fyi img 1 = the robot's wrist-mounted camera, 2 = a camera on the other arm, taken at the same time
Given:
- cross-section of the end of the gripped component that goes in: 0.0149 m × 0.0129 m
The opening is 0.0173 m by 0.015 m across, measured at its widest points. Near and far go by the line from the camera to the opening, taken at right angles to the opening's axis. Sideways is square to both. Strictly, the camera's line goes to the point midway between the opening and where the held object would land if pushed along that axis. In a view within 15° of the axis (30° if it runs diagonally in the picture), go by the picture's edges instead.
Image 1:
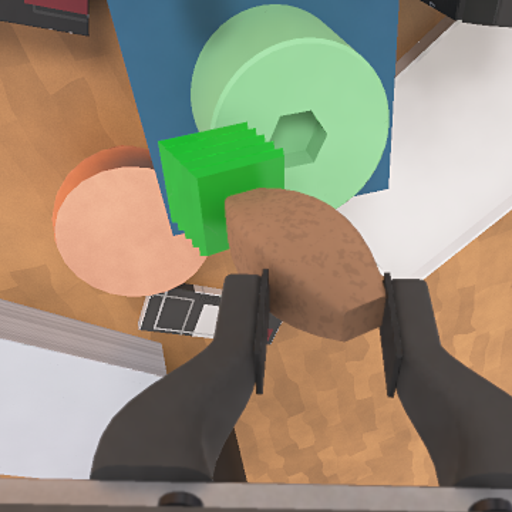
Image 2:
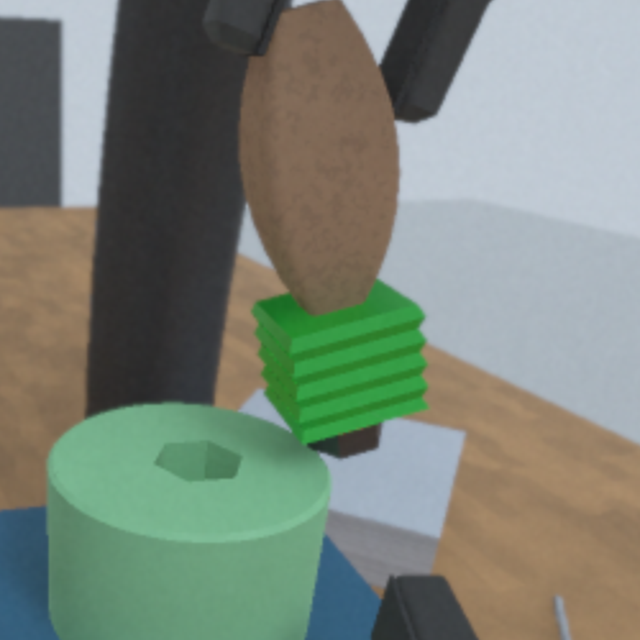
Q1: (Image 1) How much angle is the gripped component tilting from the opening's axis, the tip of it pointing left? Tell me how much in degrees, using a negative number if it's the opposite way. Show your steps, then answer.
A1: Tip at (195, 160)
50 mm back along its center line: (295, 254)
If it were straight, that would be at (235, 273)
The difference has a component of 61.1 px right
At about 4.93 px/mm, that's 61.1 / 4.93 = 12.4 mm
Its back end leans asin(12.4 / 50) = 14° that way, so its tip points left
=> +14
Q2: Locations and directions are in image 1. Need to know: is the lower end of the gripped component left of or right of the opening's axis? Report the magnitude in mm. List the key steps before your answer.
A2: Tip at (195, 160), opening at (297, 140)
Gap along the axis ≈ 2.5 mm
Pushed straight in, it lands at (193, 156)
Its miss has a component of 99.9 px left
Scale that way ≈ 3.72 px/mm
Offset = 99.9 / 3.72 = 26.9 mm
=> 26.9 mm left
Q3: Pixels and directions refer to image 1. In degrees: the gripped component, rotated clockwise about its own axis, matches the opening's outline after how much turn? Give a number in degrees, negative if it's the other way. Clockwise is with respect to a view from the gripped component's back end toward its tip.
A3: -5
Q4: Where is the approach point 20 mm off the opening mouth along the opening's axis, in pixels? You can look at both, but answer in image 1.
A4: (320, 174)
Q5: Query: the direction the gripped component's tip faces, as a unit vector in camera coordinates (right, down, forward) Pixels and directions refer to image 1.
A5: [-0.54, -0.59, 0.60]
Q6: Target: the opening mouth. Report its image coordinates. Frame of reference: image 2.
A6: (198, 460)
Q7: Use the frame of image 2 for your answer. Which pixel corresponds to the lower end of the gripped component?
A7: (345, 438)
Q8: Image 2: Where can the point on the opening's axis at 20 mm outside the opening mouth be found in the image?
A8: (207, 357)
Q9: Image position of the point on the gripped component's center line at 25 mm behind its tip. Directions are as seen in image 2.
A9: (332, 317)
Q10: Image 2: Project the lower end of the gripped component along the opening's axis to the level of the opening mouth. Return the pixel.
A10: (343, 450)
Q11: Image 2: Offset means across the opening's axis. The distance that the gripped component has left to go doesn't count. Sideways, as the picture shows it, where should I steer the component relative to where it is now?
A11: Further left
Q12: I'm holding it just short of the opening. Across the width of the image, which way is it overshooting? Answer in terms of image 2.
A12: To the right.
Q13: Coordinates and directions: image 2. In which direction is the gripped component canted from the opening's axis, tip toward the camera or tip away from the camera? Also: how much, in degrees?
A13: 7° away
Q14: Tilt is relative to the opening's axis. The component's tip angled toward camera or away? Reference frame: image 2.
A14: away
